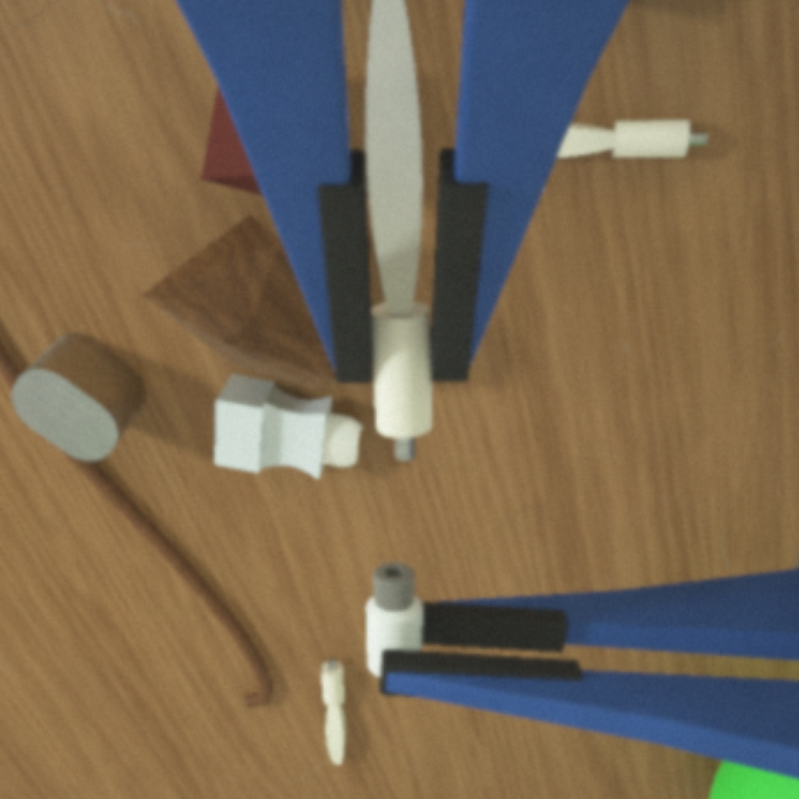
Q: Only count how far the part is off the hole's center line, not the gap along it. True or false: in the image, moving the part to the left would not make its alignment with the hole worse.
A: True

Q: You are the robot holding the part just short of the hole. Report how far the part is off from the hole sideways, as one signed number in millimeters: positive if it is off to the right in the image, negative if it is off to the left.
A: +2.2 mm

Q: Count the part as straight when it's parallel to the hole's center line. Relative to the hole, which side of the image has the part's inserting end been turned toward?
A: Right

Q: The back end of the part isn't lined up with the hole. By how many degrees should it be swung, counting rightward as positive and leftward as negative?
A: +2°

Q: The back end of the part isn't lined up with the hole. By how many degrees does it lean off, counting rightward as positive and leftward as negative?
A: -2°

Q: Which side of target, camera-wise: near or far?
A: Near.

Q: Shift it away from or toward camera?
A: Away
